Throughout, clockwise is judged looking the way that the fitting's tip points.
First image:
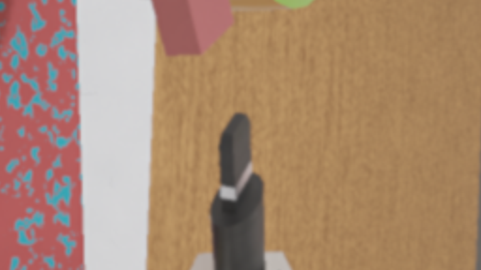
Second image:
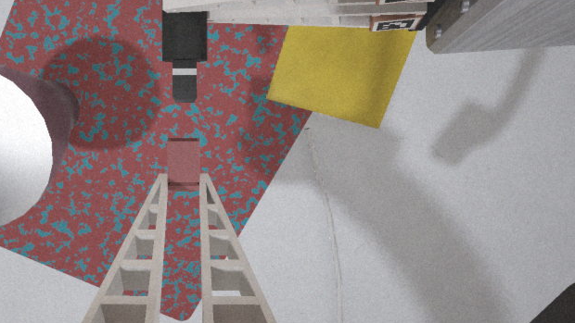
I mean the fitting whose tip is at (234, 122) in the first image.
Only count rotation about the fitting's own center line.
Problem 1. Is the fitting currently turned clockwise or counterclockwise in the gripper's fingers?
counterclockwise
